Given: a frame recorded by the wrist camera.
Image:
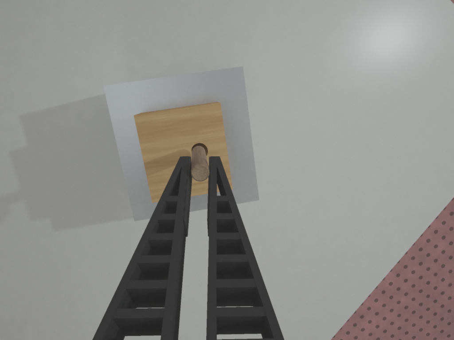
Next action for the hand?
It's lined up and straight, so slide it straight in.
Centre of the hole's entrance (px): (199, 151)
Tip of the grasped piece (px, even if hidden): (198, 152)
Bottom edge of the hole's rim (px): (199, 159)
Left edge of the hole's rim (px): (191, 151)
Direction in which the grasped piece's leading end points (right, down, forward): [-0.10, -0.23, 0.97]
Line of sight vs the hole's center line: 10°
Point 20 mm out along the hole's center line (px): (200, 157)
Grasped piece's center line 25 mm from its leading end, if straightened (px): (199, 160)
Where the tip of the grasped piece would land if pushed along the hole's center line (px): (198, 150)
